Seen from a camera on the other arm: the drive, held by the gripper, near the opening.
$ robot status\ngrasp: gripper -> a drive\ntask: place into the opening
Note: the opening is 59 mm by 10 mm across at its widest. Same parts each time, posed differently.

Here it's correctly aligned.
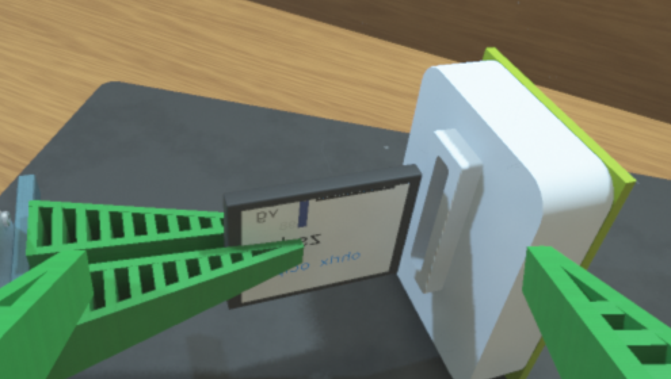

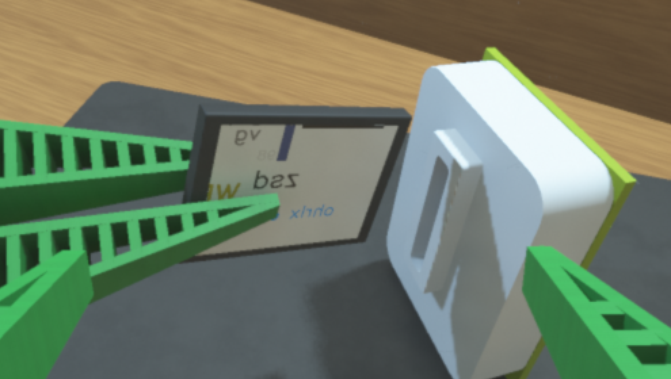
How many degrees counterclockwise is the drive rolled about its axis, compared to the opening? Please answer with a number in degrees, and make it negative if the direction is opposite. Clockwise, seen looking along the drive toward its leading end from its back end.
4

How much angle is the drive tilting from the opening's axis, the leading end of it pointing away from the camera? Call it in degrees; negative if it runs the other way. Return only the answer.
13

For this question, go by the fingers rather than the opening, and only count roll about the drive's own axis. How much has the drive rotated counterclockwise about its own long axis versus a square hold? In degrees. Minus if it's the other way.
24

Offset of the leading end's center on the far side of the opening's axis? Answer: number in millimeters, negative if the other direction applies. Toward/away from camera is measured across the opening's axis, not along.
-18.9

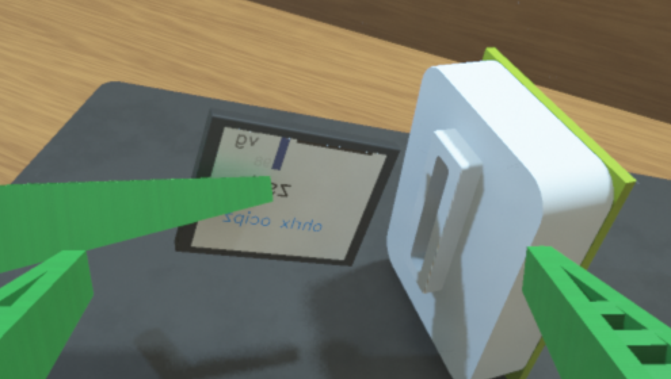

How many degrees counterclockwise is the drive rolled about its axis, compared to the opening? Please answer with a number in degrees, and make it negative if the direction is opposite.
10

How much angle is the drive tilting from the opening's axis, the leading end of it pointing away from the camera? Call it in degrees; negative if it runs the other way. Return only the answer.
8

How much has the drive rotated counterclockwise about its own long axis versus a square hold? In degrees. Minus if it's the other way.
-30

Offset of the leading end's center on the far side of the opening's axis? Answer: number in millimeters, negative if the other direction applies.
2.6

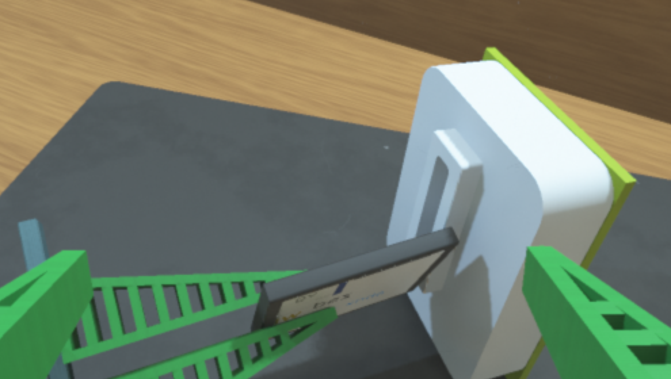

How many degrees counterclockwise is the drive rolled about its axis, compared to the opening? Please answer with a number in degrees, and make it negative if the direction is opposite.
-21

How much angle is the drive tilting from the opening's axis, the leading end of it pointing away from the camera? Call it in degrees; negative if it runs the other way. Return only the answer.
1

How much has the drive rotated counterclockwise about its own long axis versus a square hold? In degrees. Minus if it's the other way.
16
